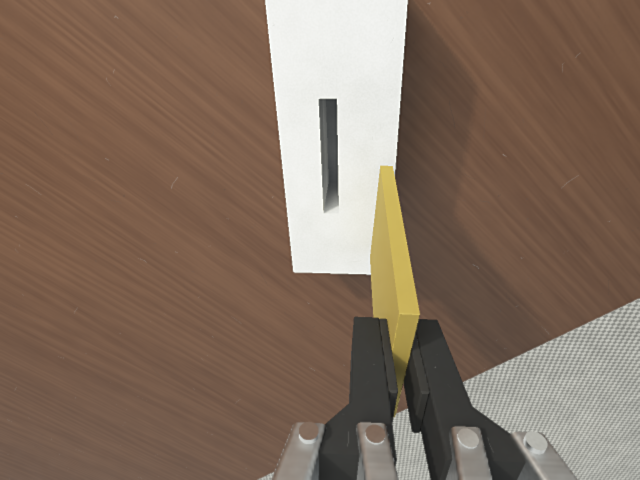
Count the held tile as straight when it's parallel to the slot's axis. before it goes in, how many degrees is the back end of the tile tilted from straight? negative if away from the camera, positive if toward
-2°

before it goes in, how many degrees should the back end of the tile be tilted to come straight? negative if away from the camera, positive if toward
+2°

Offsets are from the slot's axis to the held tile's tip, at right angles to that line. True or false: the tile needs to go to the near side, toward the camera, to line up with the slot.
True

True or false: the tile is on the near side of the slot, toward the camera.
False

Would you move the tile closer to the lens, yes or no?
Yes

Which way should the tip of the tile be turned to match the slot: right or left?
Right

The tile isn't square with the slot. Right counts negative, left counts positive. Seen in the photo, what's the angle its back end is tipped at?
-2°

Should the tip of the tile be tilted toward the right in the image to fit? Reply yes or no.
yes

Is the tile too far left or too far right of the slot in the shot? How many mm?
Right, 24.4 mm

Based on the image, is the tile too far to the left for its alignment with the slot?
No

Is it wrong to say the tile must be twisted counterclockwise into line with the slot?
No

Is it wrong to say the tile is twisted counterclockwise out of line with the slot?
Yes

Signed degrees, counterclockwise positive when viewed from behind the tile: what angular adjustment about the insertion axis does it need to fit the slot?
+3
